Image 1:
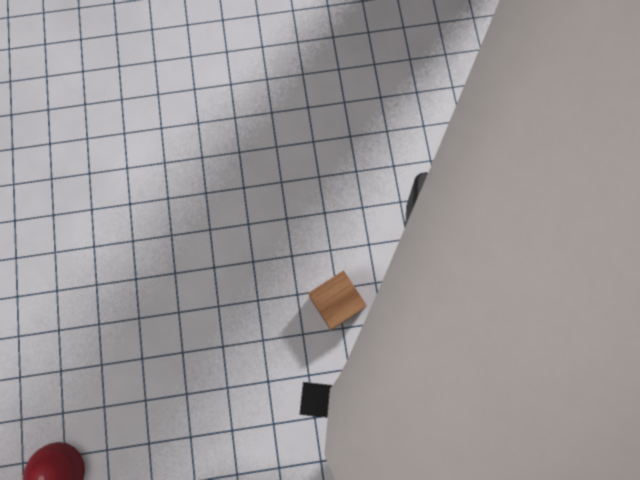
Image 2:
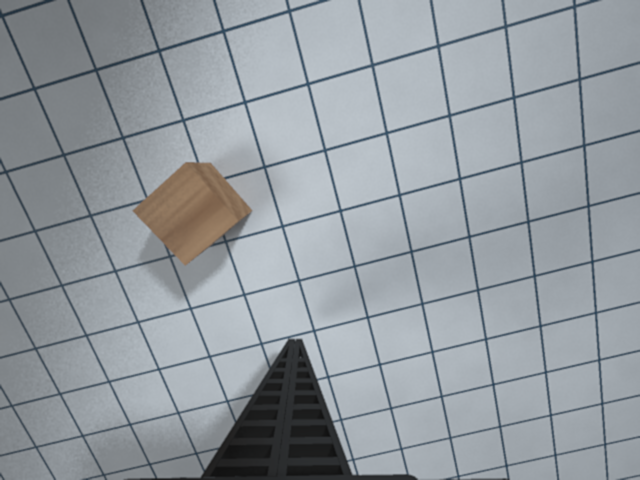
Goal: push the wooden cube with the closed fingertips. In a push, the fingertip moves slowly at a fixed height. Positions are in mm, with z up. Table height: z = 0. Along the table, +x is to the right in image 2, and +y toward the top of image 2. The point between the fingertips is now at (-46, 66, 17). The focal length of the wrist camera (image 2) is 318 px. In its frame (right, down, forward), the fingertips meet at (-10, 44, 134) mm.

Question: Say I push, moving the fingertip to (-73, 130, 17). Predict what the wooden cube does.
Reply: It slides, and turns counterclockwise by about 45° (seen from above).

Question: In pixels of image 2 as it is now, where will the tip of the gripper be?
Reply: (220, 191)

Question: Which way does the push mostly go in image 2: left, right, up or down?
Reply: up

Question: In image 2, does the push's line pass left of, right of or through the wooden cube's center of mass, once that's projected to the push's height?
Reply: Right of it
